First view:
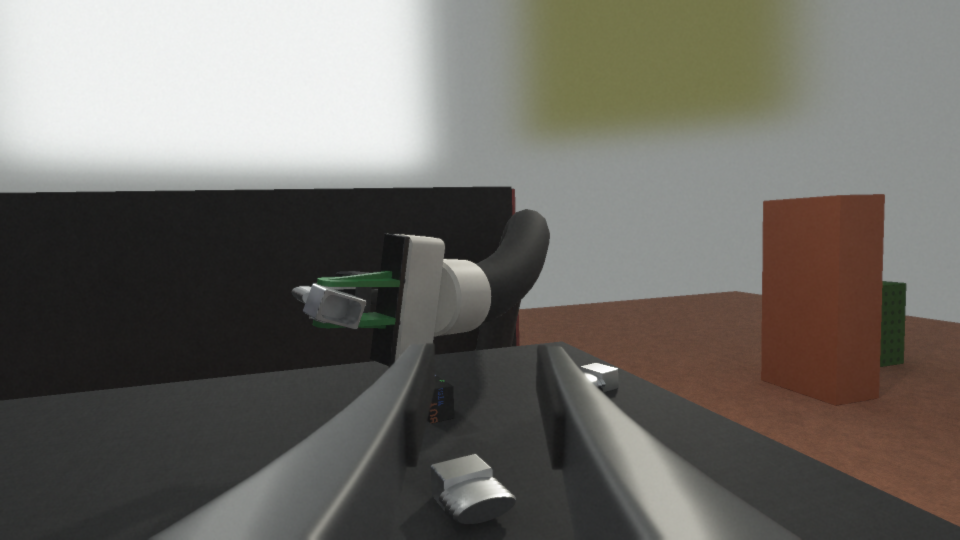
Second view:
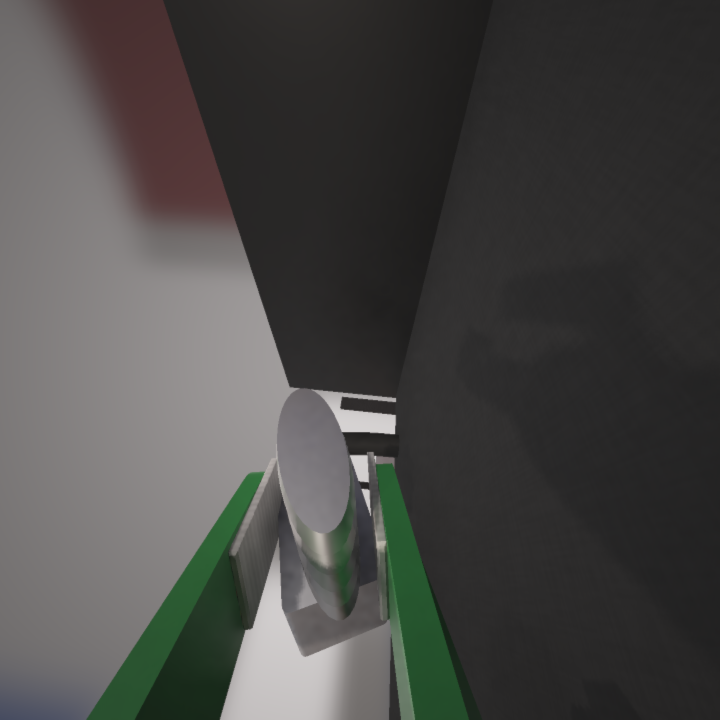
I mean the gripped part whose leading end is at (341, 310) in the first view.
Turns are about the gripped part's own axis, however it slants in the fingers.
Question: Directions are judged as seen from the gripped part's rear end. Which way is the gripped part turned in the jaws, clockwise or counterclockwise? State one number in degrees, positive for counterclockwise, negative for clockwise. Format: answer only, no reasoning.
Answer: 14
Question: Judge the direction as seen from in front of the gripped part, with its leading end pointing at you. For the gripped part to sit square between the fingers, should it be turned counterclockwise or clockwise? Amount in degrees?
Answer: 14 deg counterclockwise
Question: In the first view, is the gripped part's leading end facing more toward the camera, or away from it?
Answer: Toward
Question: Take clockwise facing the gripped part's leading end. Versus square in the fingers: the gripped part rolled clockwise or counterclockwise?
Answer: Clockwise
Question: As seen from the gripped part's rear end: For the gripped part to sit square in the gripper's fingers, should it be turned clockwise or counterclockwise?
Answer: Clockwise
